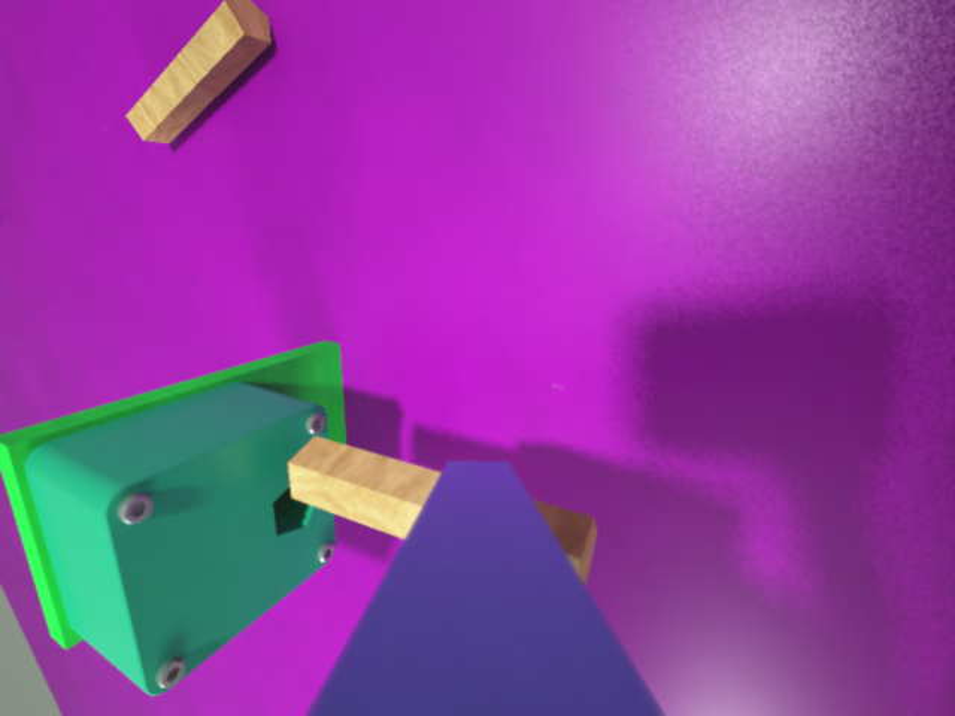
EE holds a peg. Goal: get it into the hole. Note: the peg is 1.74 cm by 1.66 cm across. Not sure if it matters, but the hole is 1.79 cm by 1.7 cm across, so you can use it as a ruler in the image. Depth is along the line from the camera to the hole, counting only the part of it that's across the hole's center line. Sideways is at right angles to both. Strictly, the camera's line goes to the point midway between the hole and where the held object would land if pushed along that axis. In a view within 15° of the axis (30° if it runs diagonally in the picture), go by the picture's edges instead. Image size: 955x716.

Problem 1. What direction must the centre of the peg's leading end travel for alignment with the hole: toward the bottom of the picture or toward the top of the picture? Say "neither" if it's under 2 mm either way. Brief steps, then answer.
Tip at (310, 467), hole at (296, 506)
Gap along the axis ≈ 7.6 mm
Pushed straight in, it lands at (291, 460)
Its miss has a component of 40.4 px toward the top of the picture
Scale that way ≈ 3.65 px/mm
Offset = 40.4 / 3.65 = 11.1 mm
So: down

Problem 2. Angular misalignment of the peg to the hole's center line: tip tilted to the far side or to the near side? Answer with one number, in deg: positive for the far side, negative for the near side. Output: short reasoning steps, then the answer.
If it were straight, the peg would be seen about 48° from end-on
It's seen about 51° from end-on
Its rear end leans 51 - 48 = 3° to the far side, so its tip points to the near side
So: -3

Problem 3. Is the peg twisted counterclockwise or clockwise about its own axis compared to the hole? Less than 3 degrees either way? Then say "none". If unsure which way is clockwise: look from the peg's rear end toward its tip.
none

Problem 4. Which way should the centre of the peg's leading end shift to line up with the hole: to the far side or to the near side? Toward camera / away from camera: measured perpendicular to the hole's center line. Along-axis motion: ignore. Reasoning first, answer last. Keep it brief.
Tip at (310, 467), hole at (296, 506)
Gap along the axis ≈ 7.6 mm
Pushed straight in, it lands at (291, 460)
Its miss has a component of 24.9 px to the near side
Scale that way ≈ 2.38 px/mm
Offset = 24.9 / 2.38 = 10.5 mm
So: far side

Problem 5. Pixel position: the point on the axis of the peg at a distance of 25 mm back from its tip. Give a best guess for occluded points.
(382, 491)

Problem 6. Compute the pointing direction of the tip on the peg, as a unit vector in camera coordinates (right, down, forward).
[-0.90, -0.15, 0.41]

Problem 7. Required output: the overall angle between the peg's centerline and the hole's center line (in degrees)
3 degrees

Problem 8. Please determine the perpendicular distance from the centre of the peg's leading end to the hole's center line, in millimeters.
15.2 mm
